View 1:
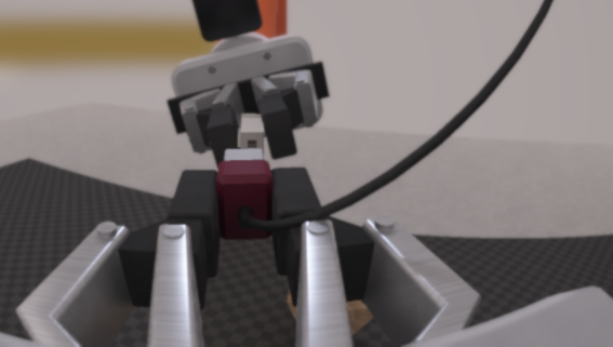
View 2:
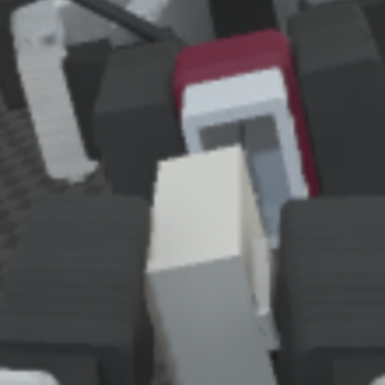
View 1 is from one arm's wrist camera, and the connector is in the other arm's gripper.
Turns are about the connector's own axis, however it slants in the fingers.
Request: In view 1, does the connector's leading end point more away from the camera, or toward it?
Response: toward

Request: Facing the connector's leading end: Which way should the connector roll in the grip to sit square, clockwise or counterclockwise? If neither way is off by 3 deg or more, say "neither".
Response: counterclockwise
